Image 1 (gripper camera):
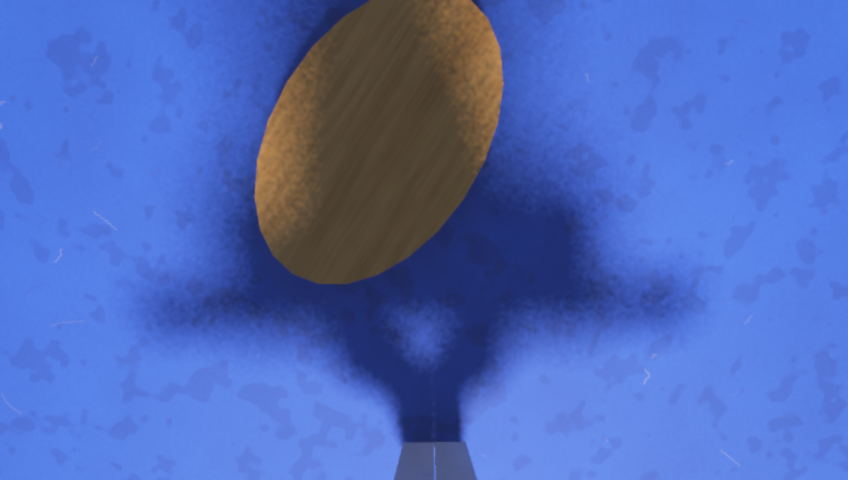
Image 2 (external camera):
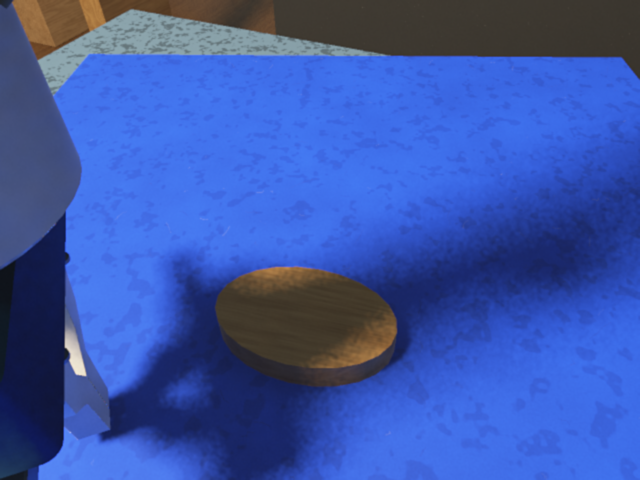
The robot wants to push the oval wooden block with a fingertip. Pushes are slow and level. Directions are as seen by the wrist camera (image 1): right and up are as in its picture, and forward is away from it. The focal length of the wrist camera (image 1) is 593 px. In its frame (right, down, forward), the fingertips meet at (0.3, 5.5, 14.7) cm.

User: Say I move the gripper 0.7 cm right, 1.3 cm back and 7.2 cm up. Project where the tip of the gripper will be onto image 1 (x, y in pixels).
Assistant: (465, 161)

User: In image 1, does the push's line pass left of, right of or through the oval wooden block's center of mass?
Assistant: Right of it

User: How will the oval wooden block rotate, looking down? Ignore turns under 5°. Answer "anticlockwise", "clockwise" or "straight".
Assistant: anticlockwise

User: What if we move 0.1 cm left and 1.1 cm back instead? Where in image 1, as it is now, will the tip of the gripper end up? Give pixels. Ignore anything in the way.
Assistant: (429, 479)

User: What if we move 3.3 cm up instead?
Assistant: (434, 329)
